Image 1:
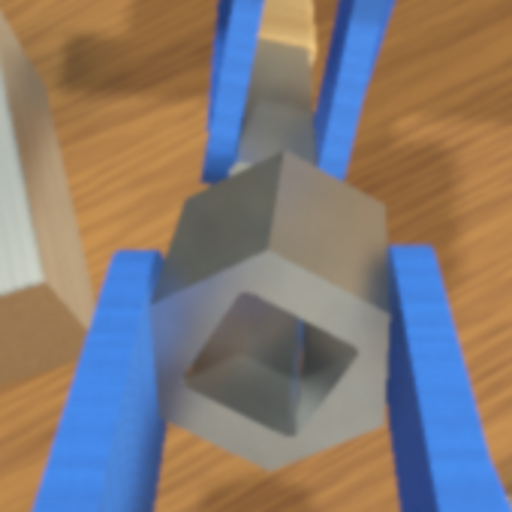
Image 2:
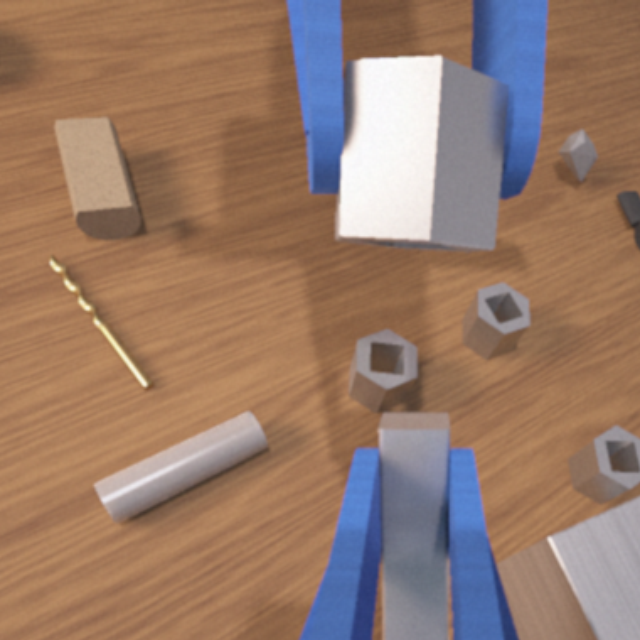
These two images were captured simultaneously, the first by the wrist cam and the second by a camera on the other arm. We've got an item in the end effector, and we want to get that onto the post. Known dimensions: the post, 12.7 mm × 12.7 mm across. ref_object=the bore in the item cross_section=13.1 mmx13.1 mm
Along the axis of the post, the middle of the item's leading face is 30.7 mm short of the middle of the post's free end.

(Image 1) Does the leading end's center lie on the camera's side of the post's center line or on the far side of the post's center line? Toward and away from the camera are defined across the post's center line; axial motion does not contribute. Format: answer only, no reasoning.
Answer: camera's side
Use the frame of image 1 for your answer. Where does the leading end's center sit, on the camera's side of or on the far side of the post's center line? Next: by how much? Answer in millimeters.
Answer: camera's side, 11 mm
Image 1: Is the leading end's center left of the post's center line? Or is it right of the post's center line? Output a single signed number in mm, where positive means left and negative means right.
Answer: -2
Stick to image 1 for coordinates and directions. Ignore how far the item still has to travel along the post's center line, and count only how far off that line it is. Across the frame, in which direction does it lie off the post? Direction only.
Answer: right
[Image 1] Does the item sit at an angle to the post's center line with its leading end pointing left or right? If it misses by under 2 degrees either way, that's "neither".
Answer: right
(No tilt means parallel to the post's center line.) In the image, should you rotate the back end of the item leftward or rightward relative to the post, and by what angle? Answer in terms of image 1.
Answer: Rightward, 4°
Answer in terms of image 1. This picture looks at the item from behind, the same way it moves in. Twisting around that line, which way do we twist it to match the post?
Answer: Counterclockwise.
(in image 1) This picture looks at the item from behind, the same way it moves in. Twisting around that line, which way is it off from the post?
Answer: Clockwise.
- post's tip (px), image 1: (268, 207)
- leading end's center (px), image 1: (284, 250)
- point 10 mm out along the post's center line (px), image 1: (267, 241)
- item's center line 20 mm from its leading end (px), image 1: (271, 353)
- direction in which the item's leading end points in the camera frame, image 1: [0.05, -0.44, 0.90]
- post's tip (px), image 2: (415, 420)
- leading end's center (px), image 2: (411, 245)
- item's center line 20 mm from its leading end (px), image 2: (420, 105)
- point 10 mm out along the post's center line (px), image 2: (414, 367)
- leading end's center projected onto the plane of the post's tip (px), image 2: (412, 436)
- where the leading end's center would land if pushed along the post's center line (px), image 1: (285, 139)
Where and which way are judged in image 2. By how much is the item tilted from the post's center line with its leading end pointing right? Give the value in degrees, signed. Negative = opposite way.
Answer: -4
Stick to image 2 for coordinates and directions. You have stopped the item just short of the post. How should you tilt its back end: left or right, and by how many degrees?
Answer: Left, 4°
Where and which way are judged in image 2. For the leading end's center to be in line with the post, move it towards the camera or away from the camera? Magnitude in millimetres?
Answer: away, 11 mm
